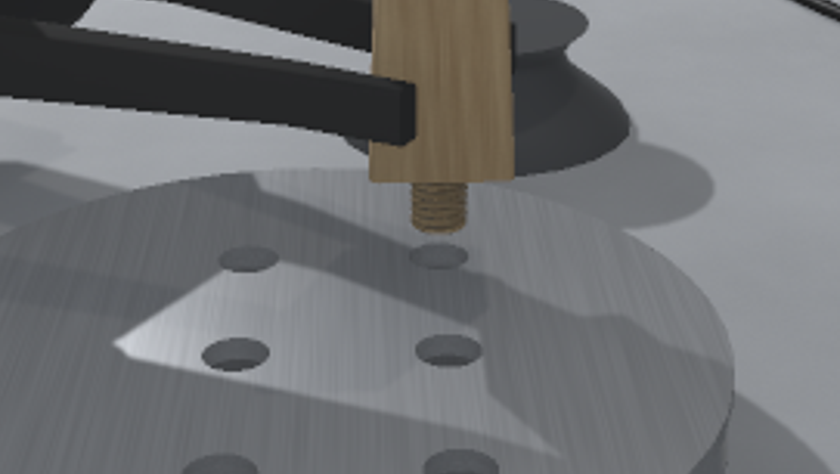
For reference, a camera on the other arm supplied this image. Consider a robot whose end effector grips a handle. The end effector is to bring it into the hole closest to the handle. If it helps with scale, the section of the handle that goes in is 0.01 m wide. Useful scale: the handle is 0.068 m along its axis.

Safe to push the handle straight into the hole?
Yes. It's lined up and straight, so slide it straight in.
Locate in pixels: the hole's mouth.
(438, 256)
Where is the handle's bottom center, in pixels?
(438, 223)
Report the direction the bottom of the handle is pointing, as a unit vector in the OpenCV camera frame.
[0.00, 0.88, 0.48]
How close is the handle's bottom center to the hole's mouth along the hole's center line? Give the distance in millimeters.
6.4 mm
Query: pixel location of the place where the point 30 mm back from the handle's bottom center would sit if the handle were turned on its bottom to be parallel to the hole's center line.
(439, 57)
